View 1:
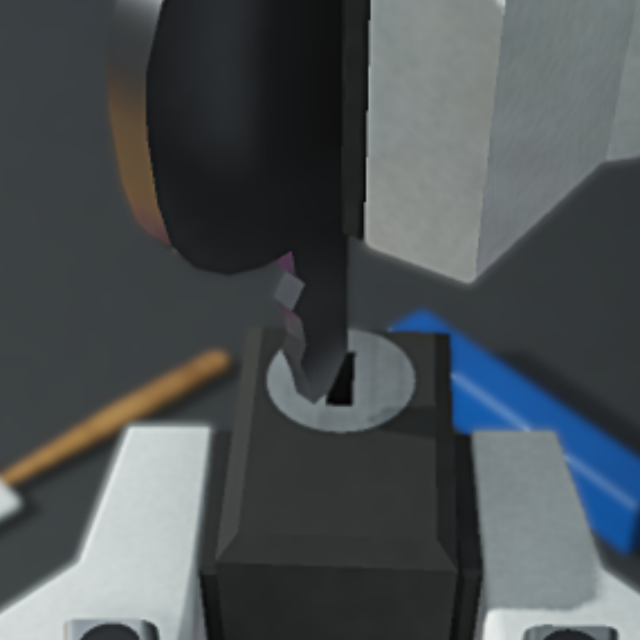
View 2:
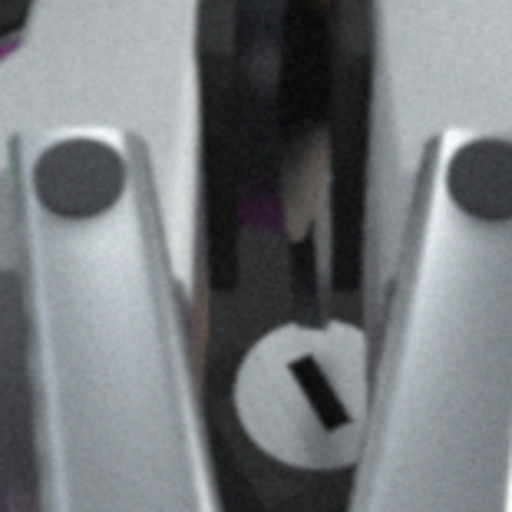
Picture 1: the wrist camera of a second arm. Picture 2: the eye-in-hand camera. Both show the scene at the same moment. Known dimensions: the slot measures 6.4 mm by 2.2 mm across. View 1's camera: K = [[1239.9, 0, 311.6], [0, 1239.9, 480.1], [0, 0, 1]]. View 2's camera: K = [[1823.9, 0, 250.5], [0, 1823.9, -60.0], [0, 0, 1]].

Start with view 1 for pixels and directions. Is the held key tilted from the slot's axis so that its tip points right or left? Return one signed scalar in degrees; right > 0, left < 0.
0

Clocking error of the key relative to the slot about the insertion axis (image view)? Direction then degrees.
CW 39 deg

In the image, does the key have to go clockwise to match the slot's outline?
No.

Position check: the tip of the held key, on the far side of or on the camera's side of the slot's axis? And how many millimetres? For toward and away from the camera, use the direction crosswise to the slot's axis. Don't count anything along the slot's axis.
3.9 mm to the camera's side

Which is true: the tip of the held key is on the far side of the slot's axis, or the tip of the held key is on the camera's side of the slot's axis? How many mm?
3.9 mm to the camera's side

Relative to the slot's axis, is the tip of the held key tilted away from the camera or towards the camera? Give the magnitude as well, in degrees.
6° away

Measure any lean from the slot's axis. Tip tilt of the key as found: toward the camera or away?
As found, the tip is tilted 6° away from the camera.
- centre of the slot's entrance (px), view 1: (340, 378)
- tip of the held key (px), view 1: (312, 391)
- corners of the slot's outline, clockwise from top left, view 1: (329, 351), (355, 352), (353, 406), (325, 406)
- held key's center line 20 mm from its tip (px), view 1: (307, 196)
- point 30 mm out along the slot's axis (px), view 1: (343, 39)
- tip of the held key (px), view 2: (317, 320)
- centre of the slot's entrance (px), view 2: (319, 392)
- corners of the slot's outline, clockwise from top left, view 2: (285, 364), (311, 352), (353, 421), (327, 434)
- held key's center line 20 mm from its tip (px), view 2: (306, 135)
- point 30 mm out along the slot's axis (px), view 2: (325, 140)
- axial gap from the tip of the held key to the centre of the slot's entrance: 2.4 mm
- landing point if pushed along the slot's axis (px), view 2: (316, 338)
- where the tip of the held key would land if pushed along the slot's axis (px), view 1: (313, 413)
